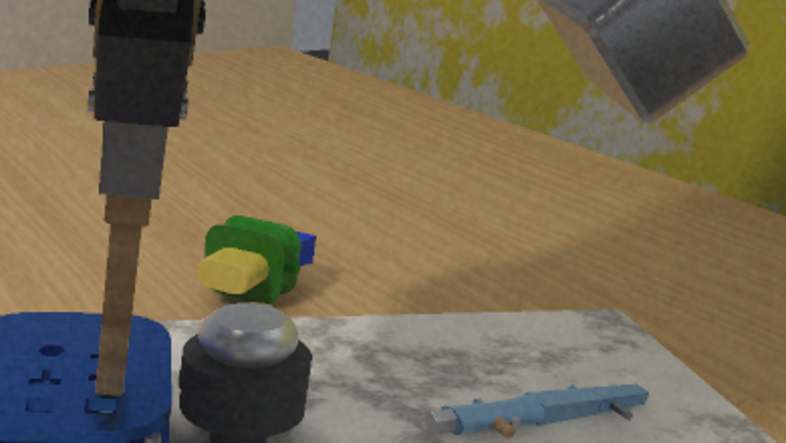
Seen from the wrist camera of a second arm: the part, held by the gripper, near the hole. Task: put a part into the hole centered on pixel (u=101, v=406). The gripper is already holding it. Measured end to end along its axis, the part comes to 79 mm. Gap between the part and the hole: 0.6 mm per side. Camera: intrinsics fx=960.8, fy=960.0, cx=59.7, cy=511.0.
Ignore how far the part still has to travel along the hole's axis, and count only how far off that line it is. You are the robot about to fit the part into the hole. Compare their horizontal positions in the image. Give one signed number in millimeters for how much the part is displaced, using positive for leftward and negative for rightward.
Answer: -2.5 mm

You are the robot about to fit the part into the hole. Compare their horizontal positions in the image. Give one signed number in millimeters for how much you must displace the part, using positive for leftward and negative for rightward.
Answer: +2.5 mm

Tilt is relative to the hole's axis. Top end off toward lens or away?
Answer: toward

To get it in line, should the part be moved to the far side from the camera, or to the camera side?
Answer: To the camera side, 9.5 mm.

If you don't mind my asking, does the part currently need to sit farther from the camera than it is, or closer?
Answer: closer

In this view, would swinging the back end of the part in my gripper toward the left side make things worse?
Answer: No

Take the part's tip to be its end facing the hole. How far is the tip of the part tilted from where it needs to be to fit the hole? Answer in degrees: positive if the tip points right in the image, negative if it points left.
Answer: -5°

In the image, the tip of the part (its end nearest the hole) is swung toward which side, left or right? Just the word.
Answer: left
